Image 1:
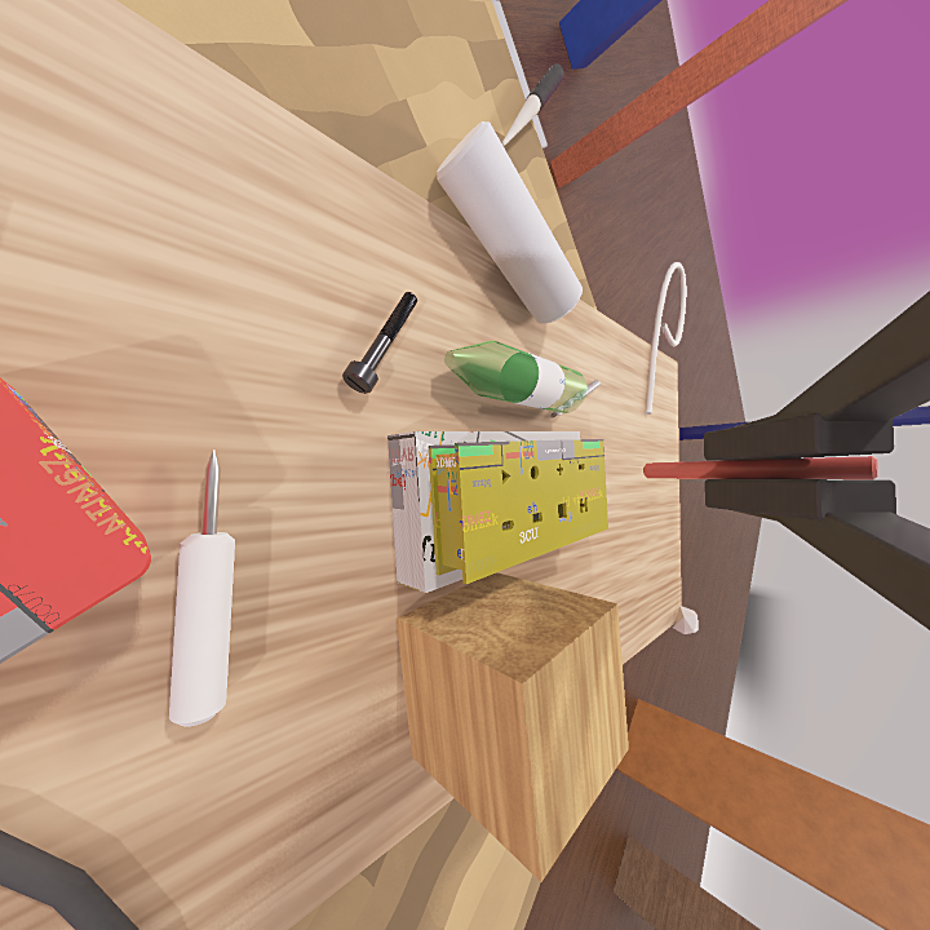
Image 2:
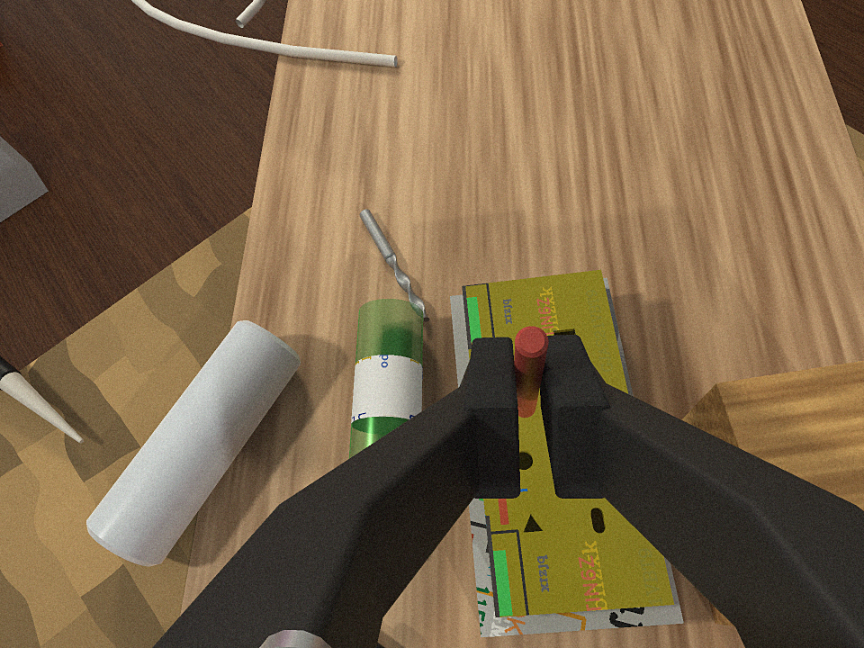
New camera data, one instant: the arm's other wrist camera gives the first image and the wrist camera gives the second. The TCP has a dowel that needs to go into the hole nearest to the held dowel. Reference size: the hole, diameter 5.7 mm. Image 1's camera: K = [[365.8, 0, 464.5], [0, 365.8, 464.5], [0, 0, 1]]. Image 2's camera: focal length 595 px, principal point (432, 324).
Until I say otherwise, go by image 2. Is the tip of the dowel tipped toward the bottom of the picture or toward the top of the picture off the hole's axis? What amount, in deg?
5° up

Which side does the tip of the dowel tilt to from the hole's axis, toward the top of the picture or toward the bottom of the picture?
Up

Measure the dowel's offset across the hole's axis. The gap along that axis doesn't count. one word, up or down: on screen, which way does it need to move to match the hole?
down
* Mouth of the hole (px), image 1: (534, 472)
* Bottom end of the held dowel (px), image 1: (646, 470)
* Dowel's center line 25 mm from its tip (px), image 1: (734, 469)
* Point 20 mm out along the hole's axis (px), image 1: (578, 472)
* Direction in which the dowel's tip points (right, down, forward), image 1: [-0.62, 0.03, 0.79]
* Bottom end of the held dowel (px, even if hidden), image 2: (524, 407)
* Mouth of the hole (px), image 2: (523, 460)
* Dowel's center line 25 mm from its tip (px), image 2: (527, 381)
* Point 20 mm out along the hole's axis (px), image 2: (524, 444)
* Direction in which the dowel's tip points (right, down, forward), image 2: [0.12, 0.34, 0.93]
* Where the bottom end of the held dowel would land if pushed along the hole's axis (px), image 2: (521, 448)
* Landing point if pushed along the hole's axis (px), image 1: (540, 472)
